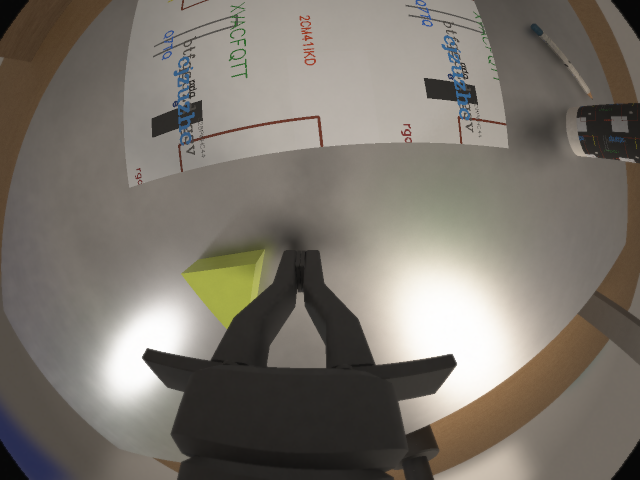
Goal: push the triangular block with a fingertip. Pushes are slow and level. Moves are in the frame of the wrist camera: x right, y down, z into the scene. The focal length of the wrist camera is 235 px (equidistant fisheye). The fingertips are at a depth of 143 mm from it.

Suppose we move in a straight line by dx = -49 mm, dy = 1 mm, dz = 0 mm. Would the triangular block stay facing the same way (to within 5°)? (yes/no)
no

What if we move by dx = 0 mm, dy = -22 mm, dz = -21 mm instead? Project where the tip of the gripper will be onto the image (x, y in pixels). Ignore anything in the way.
(298, 226)
